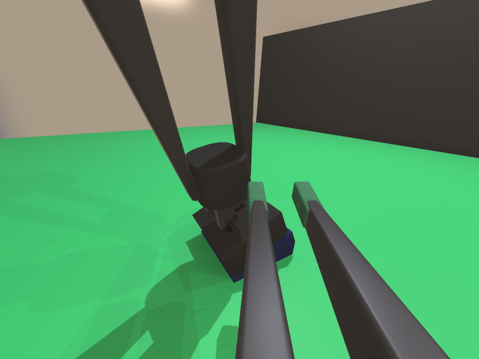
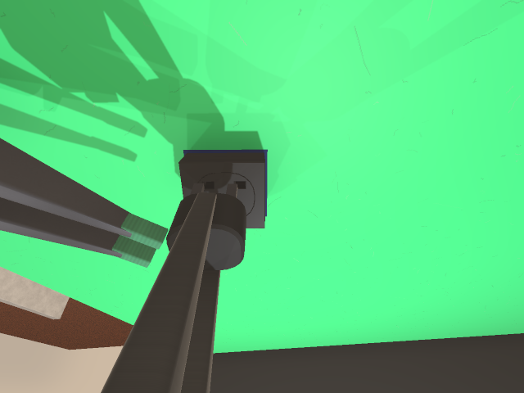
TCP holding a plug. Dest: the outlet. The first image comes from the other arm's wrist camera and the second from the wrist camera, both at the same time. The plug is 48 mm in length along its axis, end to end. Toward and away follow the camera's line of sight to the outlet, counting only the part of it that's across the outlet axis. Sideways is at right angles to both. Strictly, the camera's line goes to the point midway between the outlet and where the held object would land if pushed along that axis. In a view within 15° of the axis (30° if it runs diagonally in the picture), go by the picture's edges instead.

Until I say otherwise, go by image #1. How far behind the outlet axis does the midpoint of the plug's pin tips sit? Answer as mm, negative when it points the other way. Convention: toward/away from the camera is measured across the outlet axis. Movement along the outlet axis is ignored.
-5
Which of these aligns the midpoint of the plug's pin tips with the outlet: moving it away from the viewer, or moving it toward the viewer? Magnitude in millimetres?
Away, 5 mm
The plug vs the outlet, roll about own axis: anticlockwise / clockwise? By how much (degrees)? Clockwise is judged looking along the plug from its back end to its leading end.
0 deg
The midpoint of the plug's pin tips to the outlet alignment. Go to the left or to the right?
Right
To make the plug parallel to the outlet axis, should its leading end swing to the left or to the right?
Right
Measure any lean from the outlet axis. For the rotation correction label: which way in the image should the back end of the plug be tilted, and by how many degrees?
Left, 13°
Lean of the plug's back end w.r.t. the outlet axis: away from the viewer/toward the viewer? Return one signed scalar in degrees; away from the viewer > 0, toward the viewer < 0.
1
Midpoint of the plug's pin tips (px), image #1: [226, 211]
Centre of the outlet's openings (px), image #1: [231, 212]
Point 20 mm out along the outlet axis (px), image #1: [222, 195]
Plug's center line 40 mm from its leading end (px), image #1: [216, 164]
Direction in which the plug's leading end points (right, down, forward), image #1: [0.13, 0.85, 0.51]
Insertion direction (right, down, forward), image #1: [0.33, 0.75, 0.57]
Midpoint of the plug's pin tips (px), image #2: [217, 197]
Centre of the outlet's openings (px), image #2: [224, 197]
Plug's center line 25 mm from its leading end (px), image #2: [212, 222]
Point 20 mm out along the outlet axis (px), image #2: [221, 210]
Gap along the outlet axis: 8 mm
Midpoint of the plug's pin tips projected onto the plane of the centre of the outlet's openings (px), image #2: [218, 192]
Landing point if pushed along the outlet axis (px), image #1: [230, 218]
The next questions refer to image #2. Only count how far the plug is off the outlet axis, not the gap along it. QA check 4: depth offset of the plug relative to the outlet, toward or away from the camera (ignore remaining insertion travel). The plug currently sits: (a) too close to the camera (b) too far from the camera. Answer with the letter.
a
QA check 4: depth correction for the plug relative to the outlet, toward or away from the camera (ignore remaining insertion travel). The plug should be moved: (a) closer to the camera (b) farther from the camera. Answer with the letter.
b
